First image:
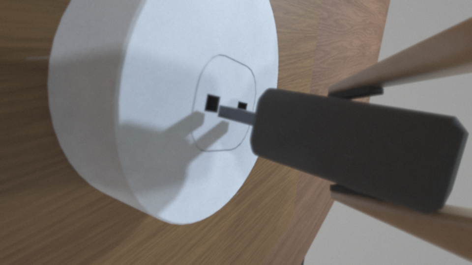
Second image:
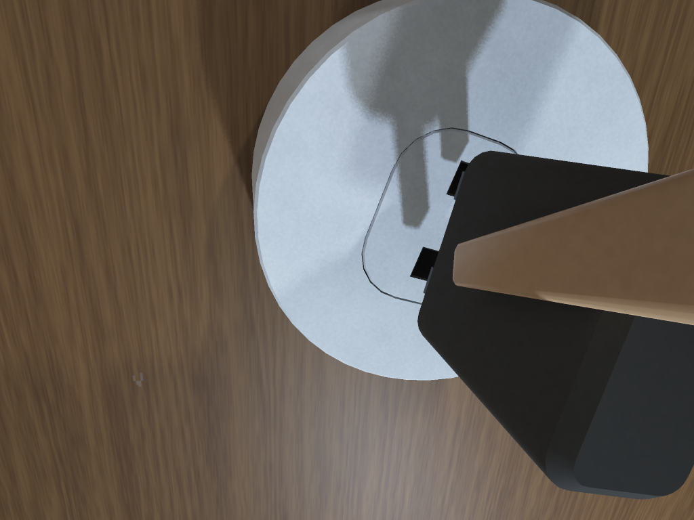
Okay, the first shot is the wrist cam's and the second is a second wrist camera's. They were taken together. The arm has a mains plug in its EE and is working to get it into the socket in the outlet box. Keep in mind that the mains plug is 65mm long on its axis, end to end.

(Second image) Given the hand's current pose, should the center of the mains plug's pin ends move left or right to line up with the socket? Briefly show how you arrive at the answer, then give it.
Leading end at x=449, y=234, socket at x=445, y=224
Gap along the axis ≈ 6.9 mm
Pushed straight in, it lands at x=439, y=223
Its miss has a component of 6.0 px left
Scale that way ≈ 4.08 px/mm
Offset = 6.0 / 4.08 = 1.5 mm
Answer: right
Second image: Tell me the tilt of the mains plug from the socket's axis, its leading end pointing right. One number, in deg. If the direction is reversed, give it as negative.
-2
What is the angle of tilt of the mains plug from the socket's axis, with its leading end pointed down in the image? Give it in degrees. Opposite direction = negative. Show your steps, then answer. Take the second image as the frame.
Leading end at x=449, y=234
50 mm back along its center line: x=593, y=313
If it were straight, that would be at x=570, y=372
The difference has a component of 55.3 px up in the image
At about 6.15 px/mm, that's 55.3 / 6.15 = 9.0 mm
Its tail end leans asin(9.0 / 50) = 10° that way, so its leading end points down in the image
Answer: 10
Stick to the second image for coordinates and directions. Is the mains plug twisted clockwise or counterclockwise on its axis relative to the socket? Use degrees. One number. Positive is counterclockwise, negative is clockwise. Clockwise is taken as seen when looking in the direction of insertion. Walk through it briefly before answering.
Across its leading end, its midline runs from x=430, y=293 to x=469, y=173
Matched to the socket, that would run from x=428, y=293 to x=471, y=173
So it's rolled about 2° counterclockwise
Answer: 2
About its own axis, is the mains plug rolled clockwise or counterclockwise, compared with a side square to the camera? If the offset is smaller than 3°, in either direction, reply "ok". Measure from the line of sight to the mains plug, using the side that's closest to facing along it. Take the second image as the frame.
counterclockwise
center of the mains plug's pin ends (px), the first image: x=243, y=113
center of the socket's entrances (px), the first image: x=228, y=106
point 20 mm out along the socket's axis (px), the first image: x=276, y=116
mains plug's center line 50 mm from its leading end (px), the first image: x=388, y=148
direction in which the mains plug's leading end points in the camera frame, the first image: [-0.75, -0.23, 0.62]
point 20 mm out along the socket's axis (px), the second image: x=478, y=260
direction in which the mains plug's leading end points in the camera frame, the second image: [-0.21, -0.26, 0.94]
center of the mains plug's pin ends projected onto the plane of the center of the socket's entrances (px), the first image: x=228, y=110
